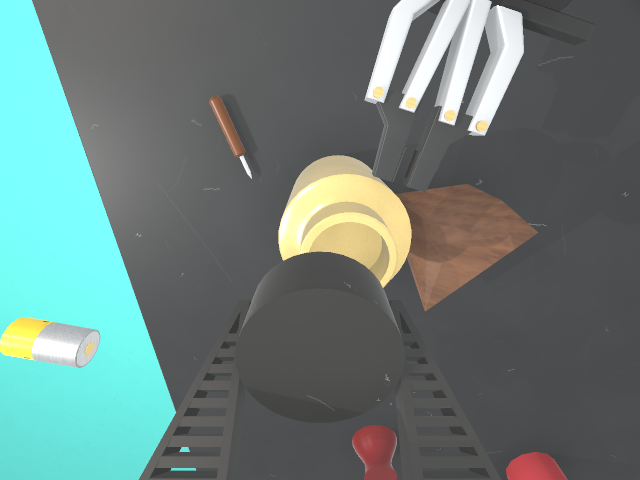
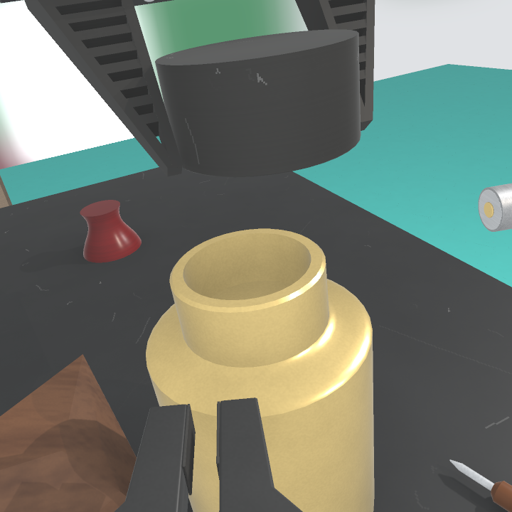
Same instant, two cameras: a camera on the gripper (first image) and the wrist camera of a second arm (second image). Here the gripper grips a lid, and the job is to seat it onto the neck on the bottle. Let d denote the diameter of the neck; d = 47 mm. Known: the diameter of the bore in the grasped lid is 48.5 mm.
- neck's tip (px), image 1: (348, 260)
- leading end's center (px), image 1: (320, 313)
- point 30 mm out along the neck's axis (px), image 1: (355, 293)
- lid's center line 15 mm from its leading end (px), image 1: (320, 338)
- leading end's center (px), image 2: (267, 144)
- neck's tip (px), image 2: (246, 262)
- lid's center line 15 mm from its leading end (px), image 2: (260, 90)
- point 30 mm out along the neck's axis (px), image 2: (231, 167)
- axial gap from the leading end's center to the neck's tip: 31.6 mm
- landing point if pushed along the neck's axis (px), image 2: (278, 240)
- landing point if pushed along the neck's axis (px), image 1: (320, 275)

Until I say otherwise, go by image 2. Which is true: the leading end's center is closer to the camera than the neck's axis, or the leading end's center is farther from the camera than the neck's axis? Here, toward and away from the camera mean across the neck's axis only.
farther

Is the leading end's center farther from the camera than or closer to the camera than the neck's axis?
farther

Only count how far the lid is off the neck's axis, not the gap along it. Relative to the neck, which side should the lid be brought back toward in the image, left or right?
Left

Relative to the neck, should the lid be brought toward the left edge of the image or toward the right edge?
It should be brought toward the left edge.

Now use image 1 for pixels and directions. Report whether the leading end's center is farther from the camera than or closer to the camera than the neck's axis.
farther
